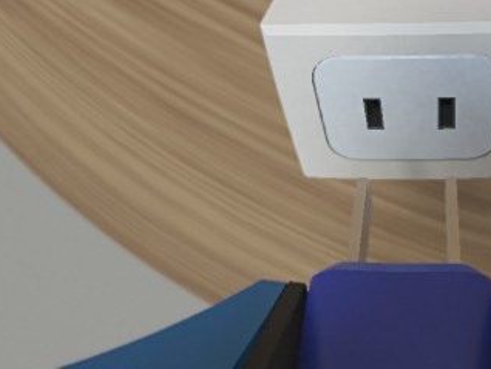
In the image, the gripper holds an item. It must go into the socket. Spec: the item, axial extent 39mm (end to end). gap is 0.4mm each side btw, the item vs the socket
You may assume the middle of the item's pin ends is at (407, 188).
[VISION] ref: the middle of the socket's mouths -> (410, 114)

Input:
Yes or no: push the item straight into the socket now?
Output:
Yes. It's lined up and straight, so push it straight in.
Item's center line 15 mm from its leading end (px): (404, 278)
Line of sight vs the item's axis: 54°
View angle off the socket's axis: 45°
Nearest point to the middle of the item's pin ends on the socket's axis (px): (407, 188)
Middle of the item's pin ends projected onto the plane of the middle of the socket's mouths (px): (410, 114)
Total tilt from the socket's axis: 0°
